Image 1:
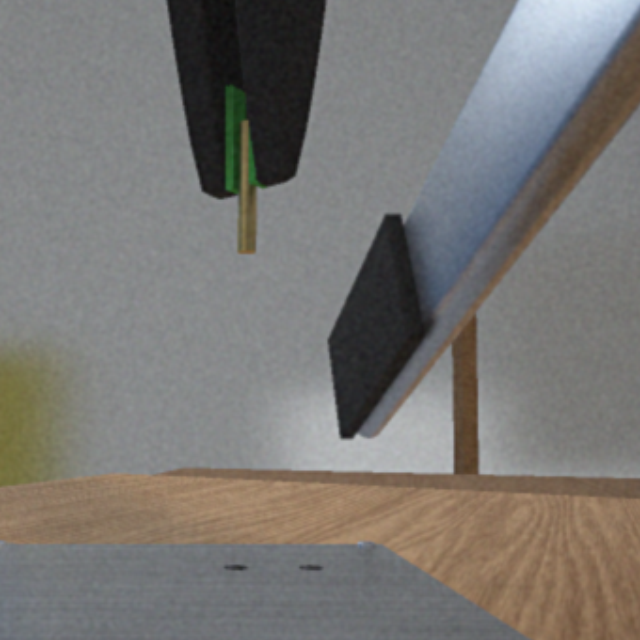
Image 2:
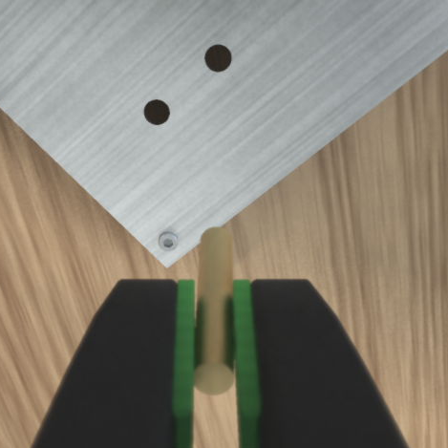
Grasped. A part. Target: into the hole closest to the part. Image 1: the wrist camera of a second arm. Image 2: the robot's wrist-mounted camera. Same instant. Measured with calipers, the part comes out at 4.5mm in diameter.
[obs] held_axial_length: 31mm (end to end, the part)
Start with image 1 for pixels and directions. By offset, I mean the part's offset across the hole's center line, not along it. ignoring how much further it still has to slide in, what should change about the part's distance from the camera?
make it closer

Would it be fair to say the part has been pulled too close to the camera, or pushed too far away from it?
pushed

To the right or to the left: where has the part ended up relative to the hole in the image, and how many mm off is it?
To the right, 2.9 mm

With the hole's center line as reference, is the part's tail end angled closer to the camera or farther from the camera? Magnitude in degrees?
1° closer

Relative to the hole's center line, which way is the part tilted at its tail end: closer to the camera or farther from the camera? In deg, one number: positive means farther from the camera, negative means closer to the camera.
-1

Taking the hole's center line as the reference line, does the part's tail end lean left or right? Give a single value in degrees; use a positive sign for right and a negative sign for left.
1
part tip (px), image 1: (246, 252)
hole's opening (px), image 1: (235, 567)
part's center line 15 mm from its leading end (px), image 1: (247, 189)
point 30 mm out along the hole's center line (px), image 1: (235, 439)
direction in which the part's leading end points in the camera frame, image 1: [-0.02, 1.00, -0.02]
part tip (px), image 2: (216, 241)
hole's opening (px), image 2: (218, 58)
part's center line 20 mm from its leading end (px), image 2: (214, 322)
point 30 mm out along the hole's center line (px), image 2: (220, 108)
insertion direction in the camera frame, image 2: [0.00, -0.58, 0.81]
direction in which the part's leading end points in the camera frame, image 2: [0.02, -0.58, 0.81]
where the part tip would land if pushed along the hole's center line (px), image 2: (211, 72)
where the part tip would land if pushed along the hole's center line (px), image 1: (248, 566)

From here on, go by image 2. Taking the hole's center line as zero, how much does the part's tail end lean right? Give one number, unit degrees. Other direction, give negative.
-1

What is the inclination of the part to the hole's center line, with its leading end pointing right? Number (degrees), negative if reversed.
1

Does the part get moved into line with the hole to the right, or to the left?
right

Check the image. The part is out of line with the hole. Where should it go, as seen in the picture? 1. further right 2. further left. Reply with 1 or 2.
1
